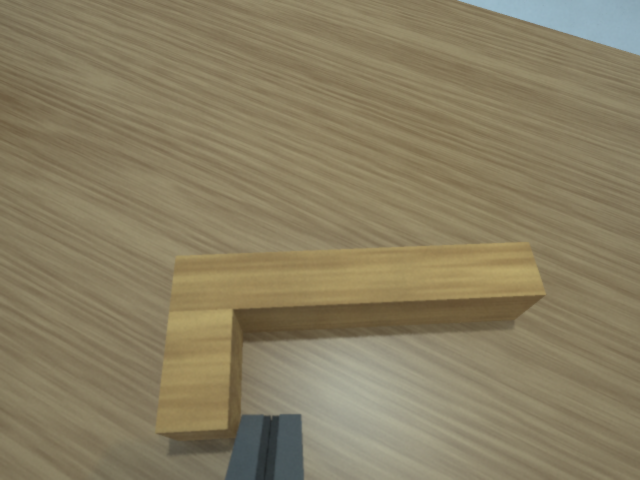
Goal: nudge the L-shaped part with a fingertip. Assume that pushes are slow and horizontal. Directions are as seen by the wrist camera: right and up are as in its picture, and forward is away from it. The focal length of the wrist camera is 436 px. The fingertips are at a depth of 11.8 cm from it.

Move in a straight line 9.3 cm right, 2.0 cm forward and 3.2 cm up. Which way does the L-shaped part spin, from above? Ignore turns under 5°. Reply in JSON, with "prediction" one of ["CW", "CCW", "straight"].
{"prediction": "straight"}

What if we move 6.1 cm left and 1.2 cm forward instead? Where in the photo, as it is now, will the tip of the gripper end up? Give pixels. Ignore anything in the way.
(71, 410)

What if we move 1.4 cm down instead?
(272, 479)

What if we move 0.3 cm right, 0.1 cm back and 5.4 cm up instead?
(283, 229)

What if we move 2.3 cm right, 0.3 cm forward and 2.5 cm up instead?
(354, 332)
